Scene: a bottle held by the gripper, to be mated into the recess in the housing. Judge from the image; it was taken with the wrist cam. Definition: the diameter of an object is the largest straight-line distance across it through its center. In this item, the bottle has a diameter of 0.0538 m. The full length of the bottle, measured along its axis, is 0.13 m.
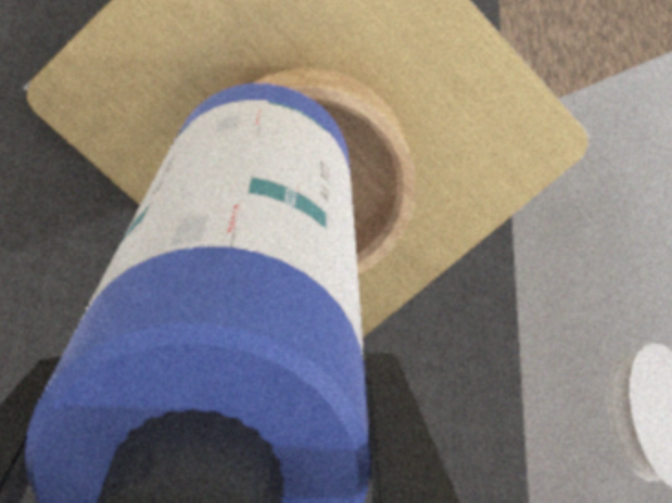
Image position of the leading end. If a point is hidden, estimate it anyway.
(261, 163)

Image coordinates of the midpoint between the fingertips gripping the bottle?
(220, 364)

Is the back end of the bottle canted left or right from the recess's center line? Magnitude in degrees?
left, 0.9°

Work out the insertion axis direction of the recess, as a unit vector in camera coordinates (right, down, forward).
[-0.03, -0.27, 0.96]

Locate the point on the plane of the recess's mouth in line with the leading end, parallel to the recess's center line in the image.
(261, 162)

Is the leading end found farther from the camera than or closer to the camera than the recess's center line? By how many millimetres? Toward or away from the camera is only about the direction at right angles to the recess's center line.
closer, 8.4 mm

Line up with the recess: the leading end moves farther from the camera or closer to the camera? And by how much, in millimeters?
farther, 8.4 mm

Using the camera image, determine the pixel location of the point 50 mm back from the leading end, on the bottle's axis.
(244, 248)

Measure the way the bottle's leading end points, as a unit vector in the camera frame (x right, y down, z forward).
[-0.01, -0.29, 0.96]

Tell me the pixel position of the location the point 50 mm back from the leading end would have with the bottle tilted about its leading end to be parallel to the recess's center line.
(248, 244)

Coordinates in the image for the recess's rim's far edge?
(298, 271)

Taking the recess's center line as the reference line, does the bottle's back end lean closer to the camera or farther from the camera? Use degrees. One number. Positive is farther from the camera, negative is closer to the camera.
1.5

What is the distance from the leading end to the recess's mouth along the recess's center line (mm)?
0.9 mm

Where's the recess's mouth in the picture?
(306, 190)

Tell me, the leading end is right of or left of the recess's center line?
left

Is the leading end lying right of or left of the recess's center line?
left
